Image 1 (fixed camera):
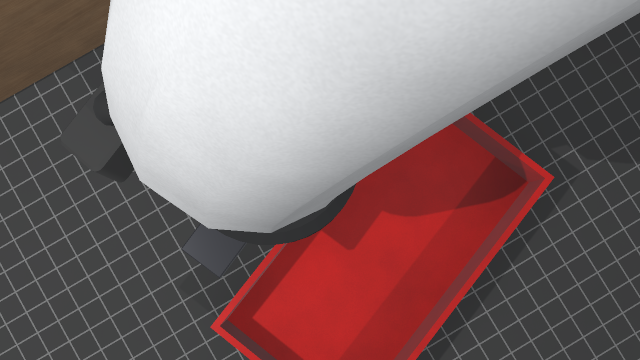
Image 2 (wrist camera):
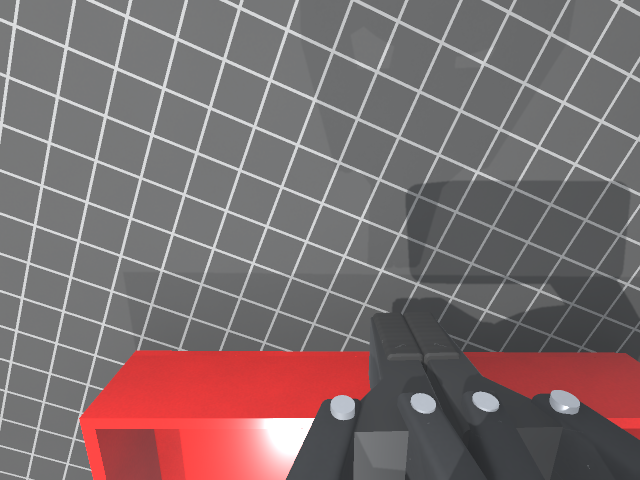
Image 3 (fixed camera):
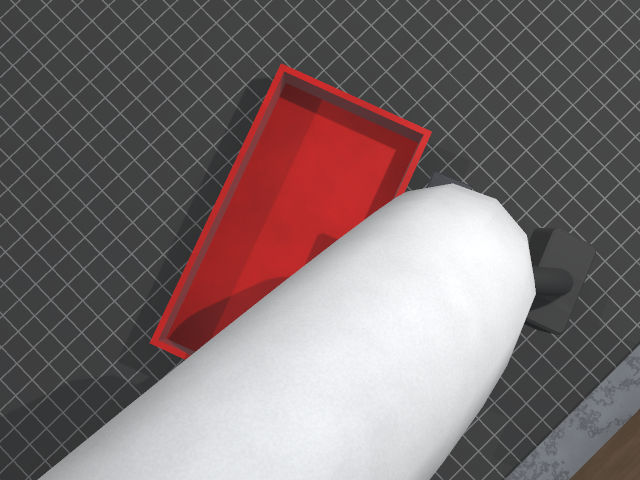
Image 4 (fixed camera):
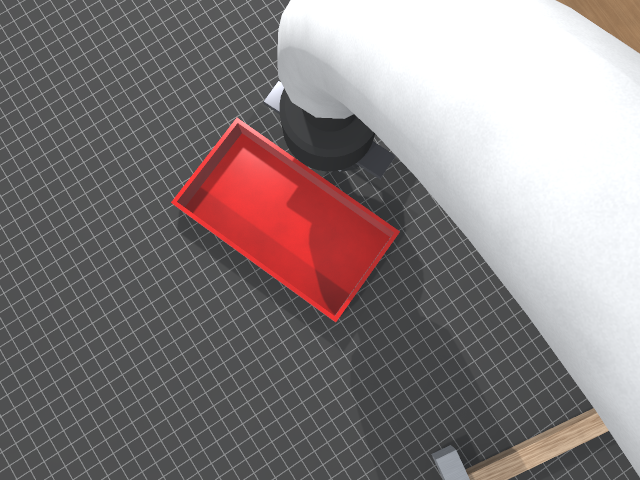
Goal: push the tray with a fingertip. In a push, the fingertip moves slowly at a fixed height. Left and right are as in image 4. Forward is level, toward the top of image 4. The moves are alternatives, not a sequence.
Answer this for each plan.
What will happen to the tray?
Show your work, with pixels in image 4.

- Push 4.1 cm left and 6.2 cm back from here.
Center of mass: [286, 221]
Path: [327, 157] to [285, 218]
The line of the push goes through the center of mass.
That leaves almost no lever to turn it.
Answer: It slides along with almost no turn.

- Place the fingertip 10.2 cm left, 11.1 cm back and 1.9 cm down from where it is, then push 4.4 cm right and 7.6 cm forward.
Center of mass: [286, 221]
Path: [225, 270] to [270, 196]
Looking along the push, its line passes 2.8 cm left of the center of mass.
Pushing on the left turns it clockwise.
Answer: It slides, and turns clockwise by about 20° (seen from above).

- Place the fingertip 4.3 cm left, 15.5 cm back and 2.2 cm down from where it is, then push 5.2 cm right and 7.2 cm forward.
Center of mass: [286, 221]
Path: [284, 315] to [336, 243]
Looking along the push, its line passes 5.4 cm right of the center of mass.
Pushing on the right turns it counterclockwise.
Answer: It slides, and turns counterclockwise by about 35° (seen from above).
